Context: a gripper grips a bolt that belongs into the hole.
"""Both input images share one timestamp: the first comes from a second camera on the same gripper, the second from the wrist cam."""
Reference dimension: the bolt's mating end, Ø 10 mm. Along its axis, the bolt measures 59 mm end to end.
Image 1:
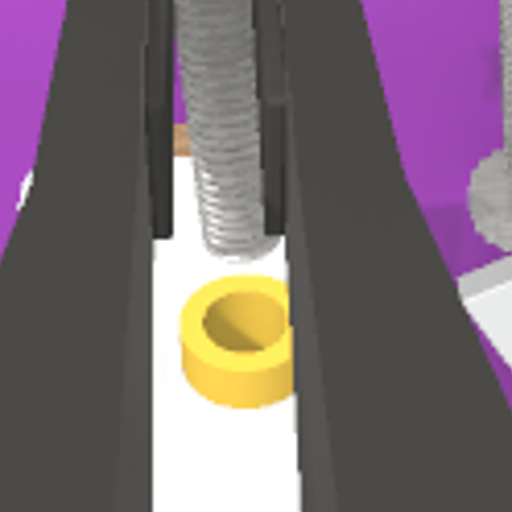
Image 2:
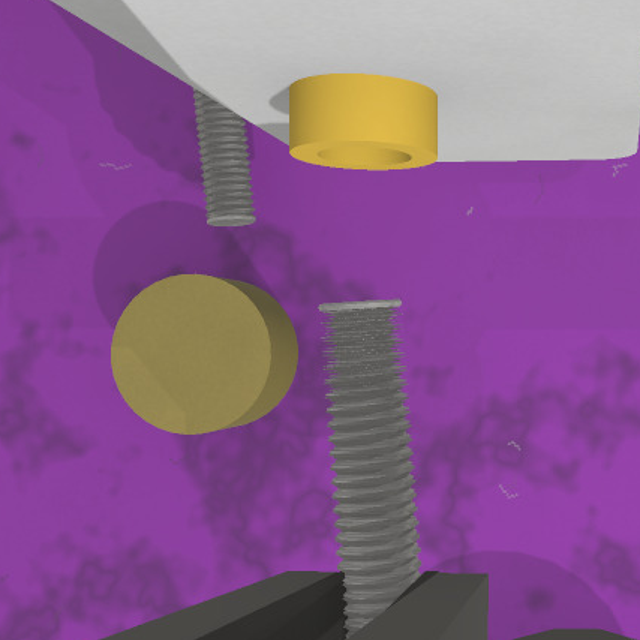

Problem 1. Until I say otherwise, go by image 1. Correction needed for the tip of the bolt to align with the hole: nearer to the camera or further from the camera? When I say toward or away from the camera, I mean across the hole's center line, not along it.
Further
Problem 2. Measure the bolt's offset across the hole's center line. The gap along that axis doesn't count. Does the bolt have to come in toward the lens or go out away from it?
out
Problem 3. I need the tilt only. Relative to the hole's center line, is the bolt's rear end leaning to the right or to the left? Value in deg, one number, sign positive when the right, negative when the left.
-3
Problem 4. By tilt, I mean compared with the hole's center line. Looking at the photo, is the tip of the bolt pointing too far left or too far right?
It's pointing too far right.
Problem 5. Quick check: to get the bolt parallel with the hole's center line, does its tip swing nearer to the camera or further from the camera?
Further
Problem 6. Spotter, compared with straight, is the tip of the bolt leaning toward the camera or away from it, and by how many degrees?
Toward the camera, 3°
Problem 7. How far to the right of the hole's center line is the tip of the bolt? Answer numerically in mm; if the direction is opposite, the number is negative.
0
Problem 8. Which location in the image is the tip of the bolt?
x=242, y=237
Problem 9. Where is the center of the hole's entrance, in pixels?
x=245, y=321
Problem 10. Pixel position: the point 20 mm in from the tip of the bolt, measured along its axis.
x=228, y=106
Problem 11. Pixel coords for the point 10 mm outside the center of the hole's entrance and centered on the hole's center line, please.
x=243, y=268
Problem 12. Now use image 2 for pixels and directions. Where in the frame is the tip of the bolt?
x=360, y=301
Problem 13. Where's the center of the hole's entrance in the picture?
x=365, y=156
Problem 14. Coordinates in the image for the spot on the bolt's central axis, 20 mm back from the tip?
x=372, y=468
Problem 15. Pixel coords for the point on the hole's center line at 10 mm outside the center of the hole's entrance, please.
x=365, y=238
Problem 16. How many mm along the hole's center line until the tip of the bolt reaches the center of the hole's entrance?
18 mm
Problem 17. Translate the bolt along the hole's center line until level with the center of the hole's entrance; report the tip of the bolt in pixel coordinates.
x=359, y=152
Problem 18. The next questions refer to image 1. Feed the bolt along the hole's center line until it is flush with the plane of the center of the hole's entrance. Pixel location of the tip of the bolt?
x=246, y=334
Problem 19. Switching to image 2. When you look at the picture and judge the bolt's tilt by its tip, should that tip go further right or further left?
The tip should go further right.
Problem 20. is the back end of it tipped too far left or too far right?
right
